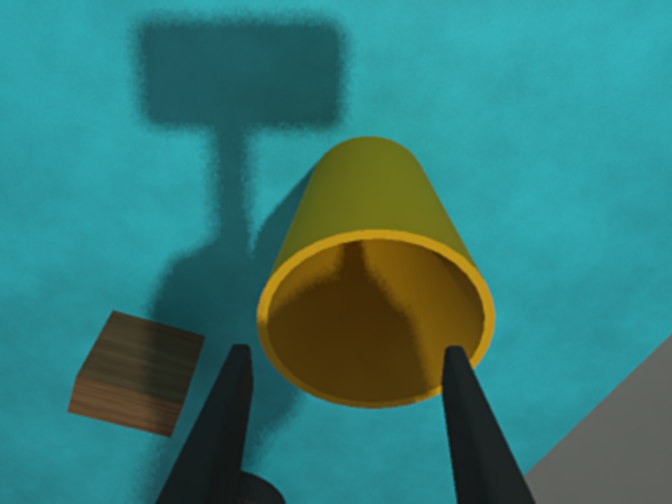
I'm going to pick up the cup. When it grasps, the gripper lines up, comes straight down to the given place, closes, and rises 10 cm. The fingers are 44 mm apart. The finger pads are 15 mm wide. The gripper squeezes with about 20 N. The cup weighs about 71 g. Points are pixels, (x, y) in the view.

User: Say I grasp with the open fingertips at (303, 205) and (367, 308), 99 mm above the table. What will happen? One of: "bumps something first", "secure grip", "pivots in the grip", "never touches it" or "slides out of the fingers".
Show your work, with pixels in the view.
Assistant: Way in: clear.
Between the pads: nothing. They close 6 mm short of it.
Answer: never touches it
